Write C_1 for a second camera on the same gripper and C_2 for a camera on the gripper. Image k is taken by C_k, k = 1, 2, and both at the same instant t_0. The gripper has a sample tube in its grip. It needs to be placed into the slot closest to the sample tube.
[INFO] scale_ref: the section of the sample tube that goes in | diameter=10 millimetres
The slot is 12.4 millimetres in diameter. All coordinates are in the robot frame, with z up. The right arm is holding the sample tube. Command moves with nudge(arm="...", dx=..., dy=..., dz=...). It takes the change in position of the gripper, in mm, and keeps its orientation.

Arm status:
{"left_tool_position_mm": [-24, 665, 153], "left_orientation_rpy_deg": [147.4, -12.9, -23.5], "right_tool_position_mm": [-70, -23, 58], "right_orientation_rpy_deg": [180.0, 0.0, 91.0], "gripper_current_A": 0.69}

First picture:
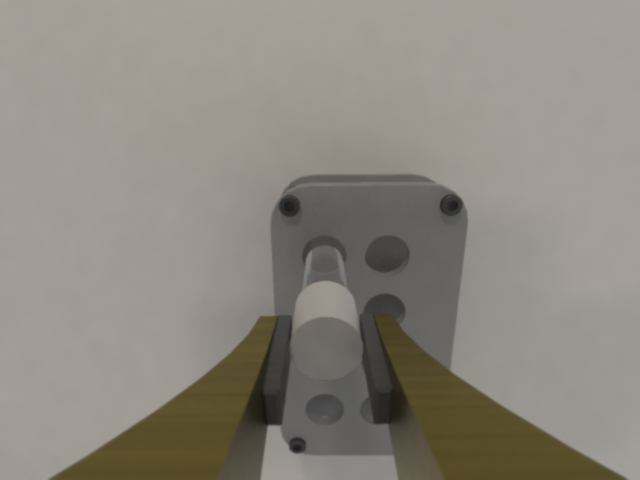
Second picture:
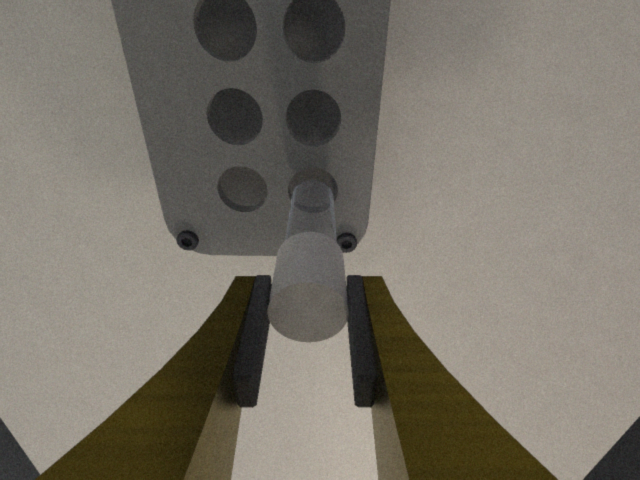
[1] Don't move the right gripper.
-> nudge(arm="right", dx=0, dy=0, dz=0)
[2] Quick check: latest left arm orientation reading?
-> [147.4, -12.9, -23.5]
